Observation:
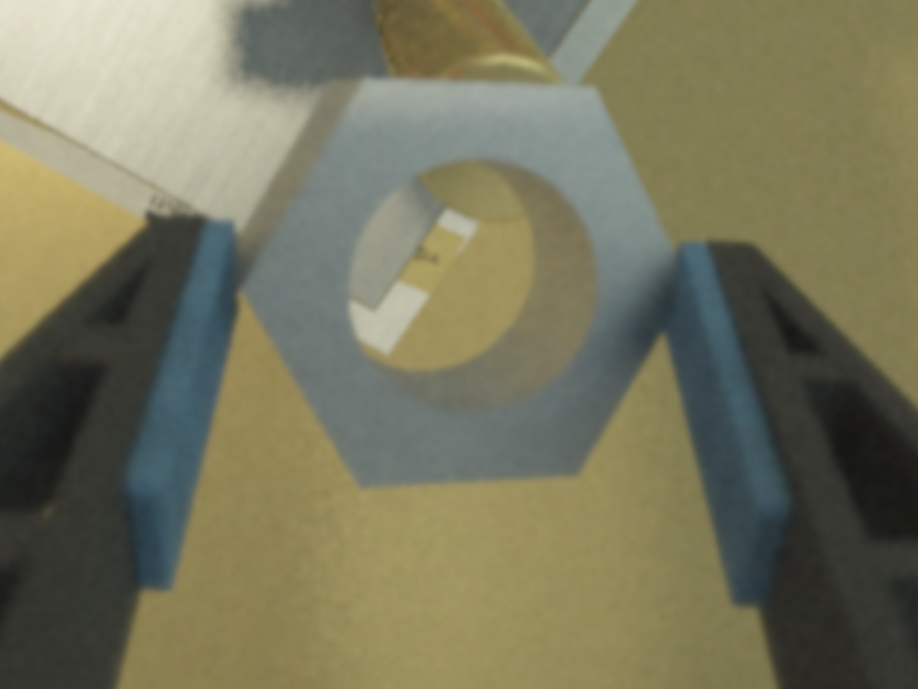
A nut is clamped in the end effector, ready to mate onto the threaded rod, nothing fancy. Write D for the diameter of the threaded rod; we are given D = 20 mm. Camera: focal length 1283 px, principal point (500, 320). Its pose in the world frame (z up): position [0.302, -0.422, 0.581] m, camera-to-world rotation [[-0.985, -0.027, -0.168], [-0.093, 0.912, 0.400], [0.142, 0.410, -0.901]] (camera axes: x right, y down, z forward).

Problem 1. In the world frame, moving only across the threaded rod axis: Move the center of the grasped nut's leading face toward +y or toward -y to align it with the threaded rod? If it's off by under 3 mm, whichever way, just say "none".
-y
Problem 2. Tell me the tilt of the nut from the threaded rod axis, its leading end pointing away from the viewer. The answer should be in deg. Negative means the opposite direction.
+10
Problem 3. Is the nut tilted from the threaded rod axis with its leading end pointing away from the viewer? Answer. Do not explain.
Yes
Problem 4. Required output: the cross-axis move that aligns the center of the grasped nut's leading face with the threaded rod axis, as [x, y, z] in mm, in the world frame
[-10.3, -3.6, 0.0]
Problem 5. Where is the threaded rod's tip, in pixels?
(499, 142)
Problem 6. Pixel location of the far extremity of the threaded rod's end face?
(523, 214)
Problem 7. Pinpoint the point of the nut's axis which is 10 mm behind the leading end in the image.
(455, 275)
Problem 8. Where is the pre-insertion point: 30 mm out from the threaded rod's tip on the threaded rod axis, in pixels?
(545, 237)
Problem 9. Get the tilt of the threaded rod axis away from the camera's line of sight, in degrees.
18°
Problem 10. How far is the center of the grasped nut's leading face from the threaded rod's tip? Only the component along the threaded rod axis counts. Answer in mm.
27.6 mm
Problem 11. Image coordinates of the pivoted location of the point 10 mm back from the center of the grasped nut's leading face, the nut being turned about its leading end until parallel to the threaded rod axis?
(438, 304)
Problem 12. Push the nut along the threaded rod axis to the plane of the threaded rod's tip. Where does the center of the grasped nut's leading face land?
(405, 169)
